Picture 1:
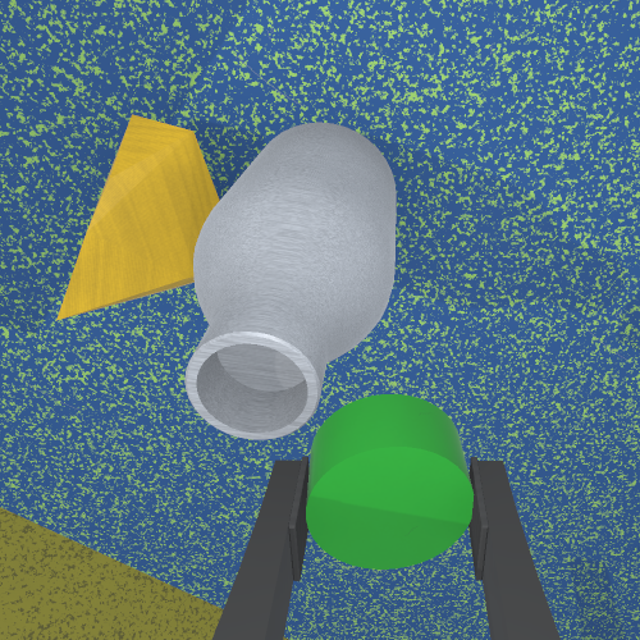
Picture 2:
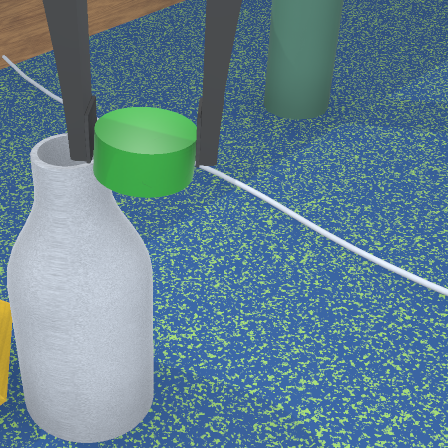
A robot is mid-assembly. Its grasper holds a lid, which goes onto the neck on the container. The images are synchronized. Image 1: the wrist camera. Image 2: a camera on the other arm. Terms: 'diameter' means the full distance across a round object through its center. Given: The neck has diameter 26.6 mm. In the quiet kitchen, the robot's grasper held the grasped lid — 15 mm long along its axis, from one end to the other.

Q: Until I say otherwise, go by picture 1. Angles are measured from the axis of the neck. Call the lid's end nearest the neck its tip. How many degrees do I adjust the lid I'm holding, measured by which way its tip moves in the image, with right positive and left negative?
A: 4°

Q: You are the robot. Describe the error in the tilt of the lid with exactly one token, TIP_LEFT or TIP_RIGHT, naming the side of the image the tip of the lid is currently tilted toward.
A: TIP_LEFT

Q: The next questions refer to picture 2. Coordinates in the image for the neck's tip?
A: [69, 150]

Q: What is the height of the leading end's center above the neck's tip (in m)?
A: 0.0014 m

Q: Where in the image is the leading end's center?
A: [142, 171]

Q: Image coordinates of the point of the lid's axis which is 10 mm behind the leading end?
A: [144, 143]

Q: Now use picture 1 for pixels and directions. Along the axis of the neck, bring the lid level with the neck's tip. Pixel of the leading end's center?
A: [386, 448]

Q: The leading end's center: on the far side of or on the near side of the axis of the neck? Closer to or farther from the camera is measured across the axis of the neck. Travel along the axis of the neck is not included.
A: Far side

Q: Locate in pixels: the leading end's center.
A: [386, 453]

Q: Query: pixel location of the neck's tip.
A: [252, 390]

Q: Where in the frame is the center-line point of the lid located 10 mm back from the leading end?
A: [389, 491]

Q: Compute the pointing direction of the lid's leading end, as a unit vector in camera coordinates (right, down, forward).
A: [-0.10, -0.42, 0.90]

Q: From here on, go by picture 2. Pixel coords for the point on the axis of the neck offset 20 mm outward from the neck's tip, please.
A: [64, 94]

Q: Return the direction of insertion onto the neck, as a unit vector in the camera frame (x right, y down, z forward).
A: [0.07, 0.82, 0.57]

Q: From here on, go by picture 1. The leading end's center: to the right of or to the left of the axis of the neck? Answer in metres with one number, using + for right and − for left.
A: 0.0287

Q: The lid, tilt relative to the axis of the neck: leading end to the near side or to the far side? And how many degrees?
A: Far side, 1°

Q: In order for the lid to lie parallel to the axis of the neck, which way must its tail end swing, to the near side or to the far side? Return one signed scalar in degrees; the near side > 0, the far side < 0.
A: -1

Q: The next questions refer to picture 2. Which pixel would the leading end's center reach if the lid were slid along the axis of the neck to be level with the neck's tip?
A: [142, 175]

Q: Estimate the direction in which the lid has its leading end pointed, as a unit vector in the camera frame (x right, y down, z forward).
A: [-0.01, 0.82, 0.58]

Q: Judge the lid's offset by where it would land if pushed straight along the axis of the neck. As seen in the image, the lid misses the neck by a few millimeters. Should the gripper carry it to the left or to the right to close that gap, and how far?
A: To the left, 23.4 mm

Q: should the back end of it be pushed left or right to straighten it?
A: left
